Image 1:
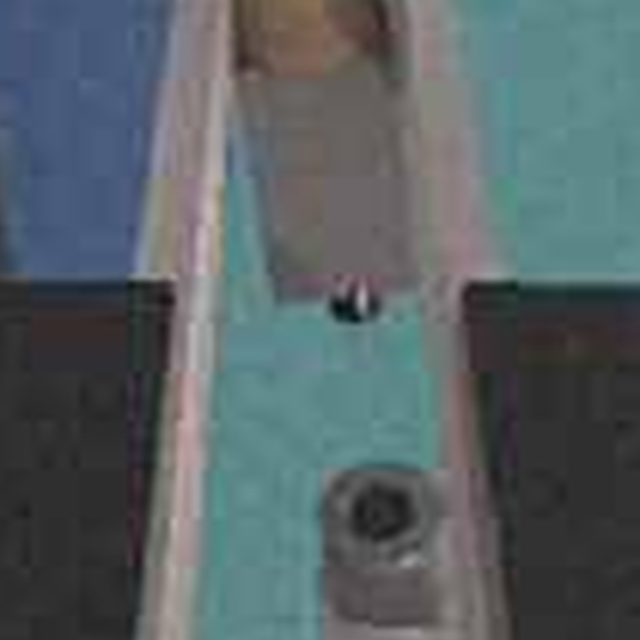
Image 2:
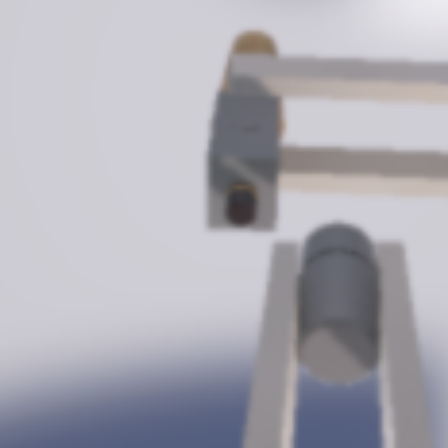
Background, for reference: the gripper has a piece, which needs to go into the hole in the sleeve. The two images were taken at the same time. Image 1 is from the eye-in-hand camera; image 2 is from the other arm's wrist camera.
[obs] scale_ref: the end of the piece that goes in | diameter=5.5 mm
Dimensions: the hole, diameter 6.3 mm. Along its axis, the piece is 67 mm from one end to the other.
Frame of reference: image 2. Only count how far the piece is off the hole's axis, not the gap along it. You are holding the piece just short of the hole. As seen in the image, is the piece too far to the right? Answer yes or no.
No

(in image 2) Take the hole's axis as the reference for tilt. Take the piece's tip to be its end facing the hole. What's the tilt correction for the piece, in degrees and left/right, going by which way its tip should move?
3° left
